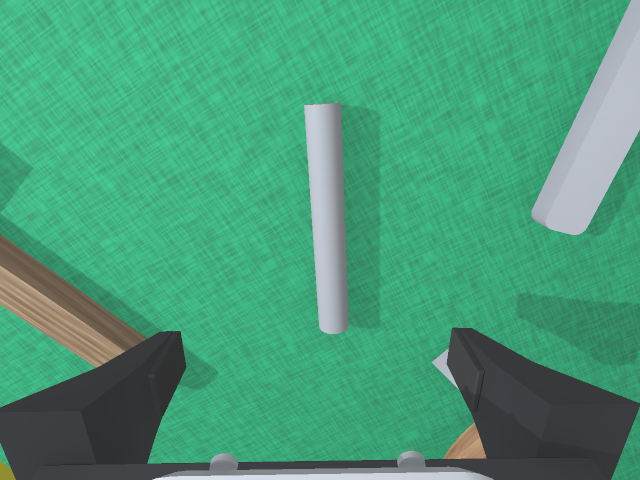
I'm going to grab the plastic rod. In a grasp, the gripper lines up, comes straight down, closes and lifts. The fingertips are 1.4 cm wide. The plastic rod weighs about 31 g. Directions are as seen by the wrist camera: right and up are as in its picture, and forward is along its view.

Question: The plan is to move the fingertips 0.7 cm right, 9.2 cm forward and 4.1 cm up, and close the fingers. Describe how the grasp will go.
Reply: It's held firmly, and lifts cleanly.

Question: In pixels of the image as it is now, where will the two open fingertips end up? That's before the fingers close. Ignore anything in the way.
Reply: (255, 228) and (404, 226)

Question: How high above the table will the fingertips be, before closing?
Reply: 0.8 cm

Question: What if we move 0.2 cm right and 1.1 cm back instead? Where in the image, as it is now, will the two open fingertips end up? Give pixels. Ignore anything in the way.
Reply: (178, 359) and (468, 355)

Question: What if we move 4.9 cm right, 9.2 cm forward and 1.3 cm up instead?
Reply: (331, 278) and (480, 277)

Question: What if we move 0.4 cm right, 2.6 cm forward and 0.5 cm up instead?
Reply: (219, 315) and (436, 313)

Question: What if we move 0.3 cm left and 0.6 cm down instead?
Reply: (173, 368) and (437, 365)

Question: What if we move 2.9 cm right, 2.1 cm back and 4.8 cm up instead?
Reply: (264, 188) and (585, 186)
